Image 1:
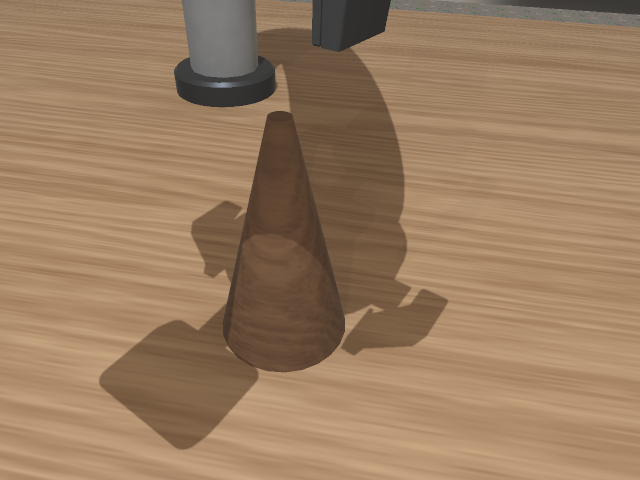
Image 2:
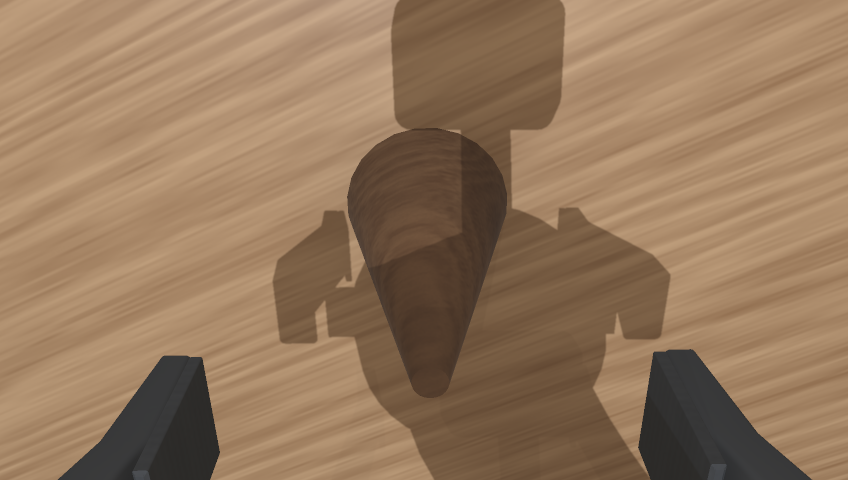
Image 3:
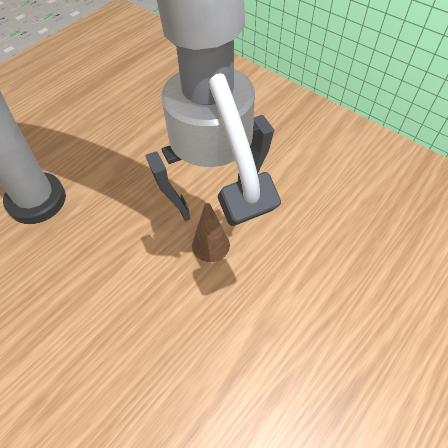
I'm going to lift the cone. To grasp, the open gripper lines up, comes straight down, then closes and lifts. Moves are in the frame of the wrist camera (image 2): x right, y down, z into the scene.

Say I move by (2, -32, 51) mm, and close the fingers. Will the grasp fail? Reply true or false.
true
